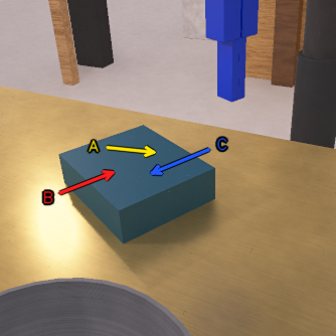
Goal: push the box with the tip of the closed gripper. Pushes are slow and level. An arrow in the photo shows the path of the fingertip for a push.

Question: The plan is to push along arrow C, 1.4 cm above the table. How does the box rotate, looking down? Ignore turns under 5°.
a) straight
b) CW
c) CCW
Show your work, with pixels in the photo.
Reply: The push goes from (208, 149) to (152, 172).
In the photo, it goes mostly left.
The center of mass is at (134, 175). Projected to the push's height, it's at (135, 180).
The push's line passes through the center of mass.
Pushing left, through the center of mass, slides it with almost no turn.
Answer: a
